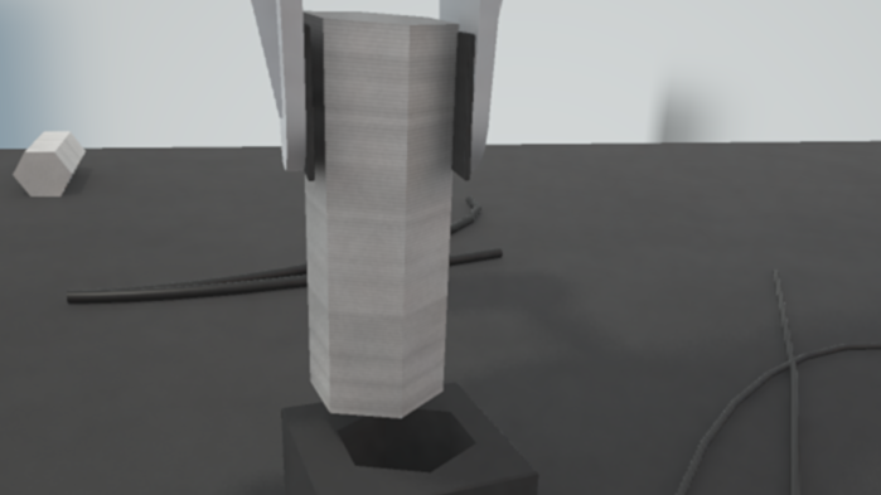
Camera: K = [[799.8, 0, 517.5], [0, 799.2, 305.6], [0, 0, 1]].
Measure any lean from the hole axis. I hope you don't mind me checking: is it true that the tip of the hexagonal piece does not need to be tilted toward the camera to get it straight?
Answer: No
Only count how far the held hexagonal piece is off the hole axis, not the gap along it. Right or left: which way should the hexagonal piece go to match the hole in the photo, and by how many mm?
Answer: Right, 6 mm
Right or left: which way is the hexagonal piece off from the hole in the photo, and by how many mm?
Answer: Left, 6 mm
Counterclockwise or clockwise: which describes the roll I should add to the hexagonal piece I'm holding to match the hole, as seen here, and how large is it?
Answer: Clockwise, 3.4°.
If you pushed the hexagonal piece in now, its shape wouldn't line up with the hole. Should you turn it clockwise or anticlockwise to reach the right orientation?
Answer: Turn it clockwise.
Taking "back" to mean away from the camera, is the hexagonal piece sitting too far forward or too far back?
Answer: too far back
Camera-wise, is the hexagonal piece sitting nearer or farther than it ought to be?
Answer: farther
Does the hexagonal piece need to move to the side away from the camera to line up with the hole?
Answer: No
